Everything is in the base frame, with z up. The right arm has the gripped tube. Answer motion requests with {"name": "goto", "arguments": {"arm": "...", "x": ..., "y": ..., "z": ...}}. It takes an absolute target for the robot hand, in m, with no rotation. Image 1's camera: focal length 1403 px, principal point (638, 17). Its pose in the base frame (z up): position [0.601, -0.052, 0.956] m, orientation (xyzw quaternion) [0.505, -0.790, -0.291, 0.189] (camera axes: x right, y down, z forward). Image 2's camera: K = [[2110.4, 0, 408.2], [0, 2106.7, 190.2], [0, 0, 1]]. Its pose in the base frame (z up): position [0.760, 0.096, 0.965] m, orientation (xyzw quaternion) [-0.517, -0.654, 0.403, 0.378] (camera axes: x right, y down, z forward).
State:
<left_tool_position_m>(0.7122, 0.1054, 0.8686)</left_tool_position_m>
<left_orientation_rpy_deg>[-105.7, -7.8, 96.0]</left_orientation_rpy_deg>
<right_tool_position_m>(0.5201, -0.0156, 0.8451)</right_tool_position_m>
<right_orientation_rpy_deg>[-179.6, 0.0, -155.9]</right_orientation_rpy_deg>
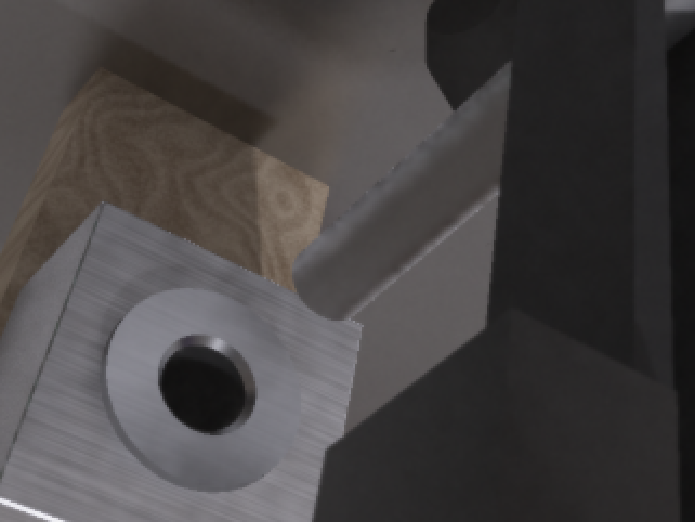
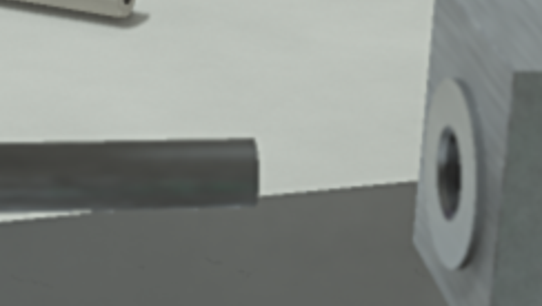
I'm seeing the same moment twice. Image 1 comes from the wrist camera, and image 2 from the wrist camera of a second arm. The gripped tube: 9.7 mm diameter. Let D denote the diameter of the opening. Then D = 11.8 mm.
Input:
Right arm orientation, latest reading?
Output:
[-179.6, 0.0, -155.9]
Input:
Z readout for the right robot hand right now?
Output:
0.8451 m
